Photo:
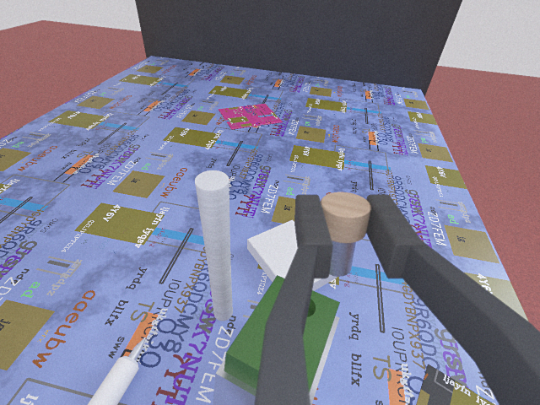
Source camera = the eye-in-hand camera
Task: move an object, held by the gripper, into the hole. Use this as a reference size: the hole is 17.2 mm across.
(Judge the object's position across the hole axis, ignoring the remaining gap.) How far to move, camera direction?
2.4 mm away from the camera.
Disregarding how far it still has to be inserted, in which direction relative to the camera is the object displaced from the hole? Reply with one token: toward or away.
toward
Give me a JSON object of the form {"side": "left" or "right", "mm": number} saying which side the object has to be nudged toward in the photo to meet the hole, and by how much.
{"side": "left", "mm": 11.8}
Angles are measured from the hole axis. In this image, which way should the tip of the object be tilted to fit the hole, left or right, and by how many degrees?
Left, 7 degrees
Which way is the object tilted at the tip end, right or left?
Right
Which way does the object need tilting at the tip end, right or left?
Left
